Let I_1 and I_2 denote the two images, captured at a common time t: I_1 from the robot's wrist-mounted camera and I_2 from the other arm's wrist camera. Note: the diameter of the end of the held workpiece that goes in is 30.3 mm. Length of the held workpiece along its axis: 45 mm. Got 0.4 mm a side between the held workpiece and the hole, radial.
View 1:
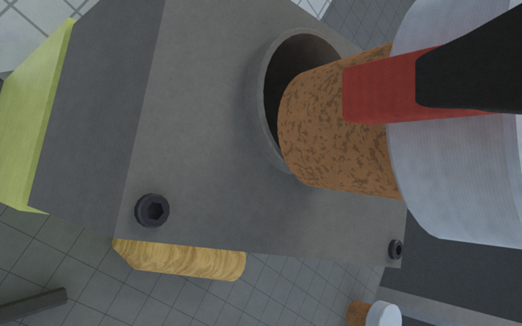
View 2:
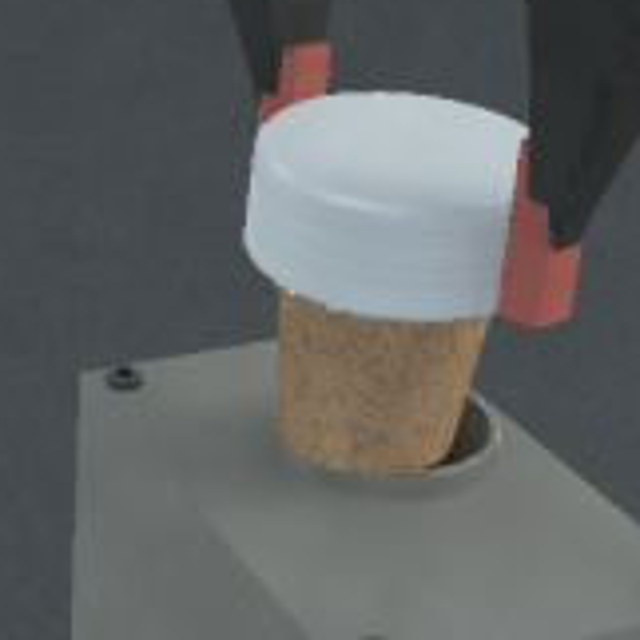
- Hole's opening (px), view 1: (314, 102)
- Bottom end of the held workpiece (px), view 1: (318, 129)
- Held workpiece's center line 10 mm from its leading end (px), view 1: (355, 125)
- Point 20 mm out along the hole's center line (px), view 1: (392, 89)
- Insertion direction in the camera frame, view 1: [-0.65, 0.00, 0.76]
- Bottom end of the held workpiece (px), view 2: (363, 427)
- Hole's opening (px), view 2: (389, 418)
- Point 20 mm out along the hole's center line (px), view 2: (406, 299)
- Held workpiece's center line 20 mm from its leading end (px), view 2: (382, 309)
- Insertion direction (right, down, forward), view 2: [-0.02, 0.82, 0.57]
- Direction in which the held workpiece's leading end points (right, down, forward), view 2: [-0.04, 0.80, 0.60]
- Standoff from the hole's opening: 0.06 cm
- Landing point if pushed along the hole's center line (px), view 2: (362, 431)
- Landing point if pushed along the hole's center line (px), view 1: (316, 129)
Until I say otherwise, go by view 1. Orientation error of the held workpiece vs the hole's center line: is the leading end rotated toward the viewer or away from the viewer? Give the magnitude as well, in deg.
2 degrees toward
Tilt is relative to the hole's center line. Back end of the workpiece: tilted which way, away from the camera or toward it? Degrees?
Away from the camera, 2°
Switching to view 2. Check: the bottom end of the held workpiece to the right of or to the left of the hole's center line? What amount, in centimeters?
0.37 cm left
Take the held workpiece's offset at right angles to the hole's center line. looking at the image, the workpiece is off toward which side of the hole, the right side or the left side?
the left side
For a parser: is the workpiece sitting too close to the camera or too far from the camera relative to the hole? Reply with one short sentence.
It is too close to the camera.
